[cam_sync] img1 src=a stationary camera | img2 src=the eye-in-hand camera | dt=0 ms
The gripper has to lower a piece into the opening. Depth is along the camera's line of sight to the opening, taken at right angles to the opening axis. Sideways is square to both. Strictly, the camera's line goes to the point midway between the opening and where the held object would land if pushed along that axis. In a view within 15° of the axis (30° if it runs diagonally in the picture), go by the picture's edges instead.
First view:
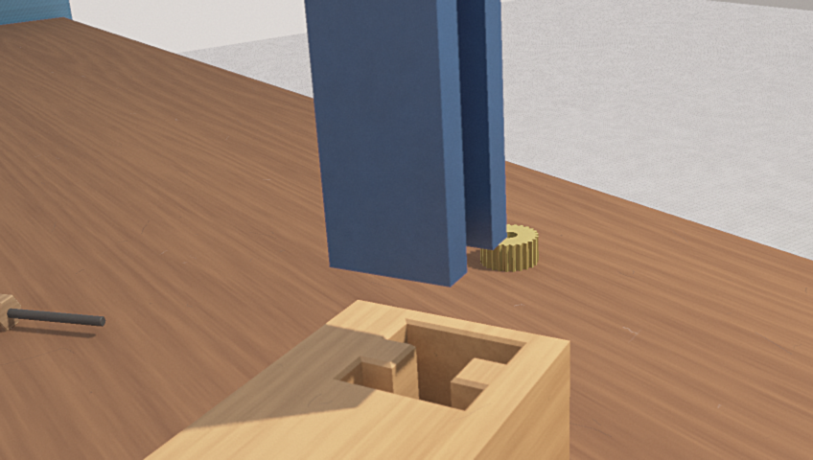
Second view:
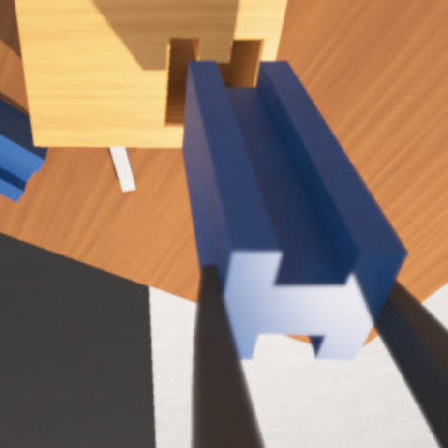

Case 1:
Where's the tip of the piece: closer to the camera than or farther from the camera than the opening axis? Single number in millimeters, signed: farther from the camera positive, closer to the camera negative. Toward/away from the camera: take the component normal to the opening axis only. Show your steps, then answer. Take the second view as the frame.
The second view: tip at (231,107), opening at (210,84)
The first view: tip at (420,252), opening at (432,360)
Let g be the gap along the axis, d the offset away from the second view's camera, and s the offset to the right in the second view
s ≈ 4.4 mm
In the second view it looks 9.4 mm out along the axis: 0.41 g + 0.91 d - 0.02 s = 9.4
In the first view it looks 26.2 mm out along the axis: 0.88 g - 0.04 d + 0.48 s = 26.2
Solving: g = 27.3 mm, d = -1.9 mm
So: -1.9
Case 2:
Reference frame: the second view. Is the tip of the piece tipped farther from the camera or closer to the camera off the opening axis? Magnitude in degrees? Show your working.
Tip at (231,107)
50 mm back along its center line: (258,188)
If it were straight, that would be at (259,189)
The difference has a component of 0.9 px closer to the camera
At about 2.97 px/mm, that's 0.9 / 2.97 = 0.3 mm
Its back end leans asin(0.3 / 50) = 0° that way
So: 0 degrees
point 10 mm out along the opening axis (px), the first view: (430,324)
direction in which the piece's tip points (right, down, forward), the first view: [0.06, 0.93, 0.35]
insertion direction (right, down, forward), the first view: [0.05, 0.93, 0.35]
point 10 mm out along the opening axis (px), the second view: (214,95)
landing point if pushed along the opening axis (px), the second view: (220,75)
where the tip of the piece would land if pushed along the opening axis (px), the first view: (425,351)
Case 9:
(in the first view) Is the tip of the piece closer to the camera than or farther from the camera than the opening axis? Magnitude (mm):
4.5 mm farther
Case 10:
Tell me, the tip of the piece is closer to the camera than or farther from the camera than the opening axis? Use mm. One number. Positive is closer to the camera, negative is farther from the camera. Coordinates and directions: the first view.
-4.5
